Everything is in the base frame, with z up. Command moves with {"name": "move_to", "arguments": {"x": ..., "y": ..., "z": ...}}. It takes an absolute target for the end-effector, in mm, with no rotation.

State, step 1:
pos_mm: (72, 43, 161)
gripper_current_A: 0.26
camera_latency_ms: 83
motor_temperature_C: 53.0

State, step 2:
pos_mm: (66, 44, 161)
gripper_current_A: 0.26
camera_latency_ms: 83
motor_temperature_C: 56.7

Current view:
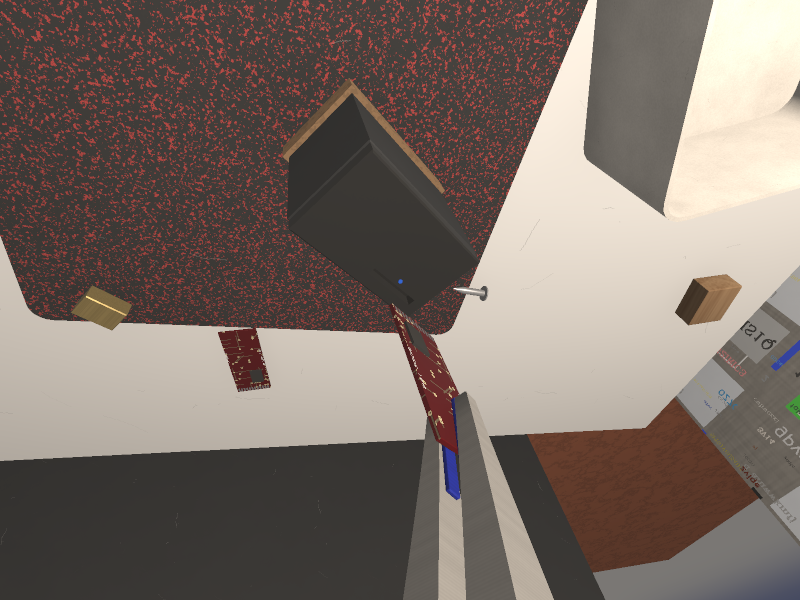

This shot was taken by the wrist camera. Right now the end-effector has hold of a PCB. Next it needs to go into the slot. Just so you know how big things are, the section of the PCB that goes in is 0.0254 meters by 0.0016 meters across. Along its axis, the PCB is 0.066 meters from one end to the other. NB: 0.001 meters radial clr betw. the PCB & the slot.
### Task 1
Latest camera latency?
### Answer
83 ms

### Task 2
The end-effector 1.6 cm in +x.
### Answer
{"name": "move_to", "arguments": {"x": 82, "y": 44, "z": 161}}

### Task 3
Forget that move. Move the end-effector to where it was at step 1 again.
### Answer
{"name": "move_to", "arguments": {"x": 72, "y": 43, "z": 161}}

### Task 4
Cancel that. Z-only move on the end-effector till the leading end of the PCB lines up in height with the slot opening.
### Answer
{"name": "move_to", "arguments": {"x": 66, "y": 44, "z": 135}}
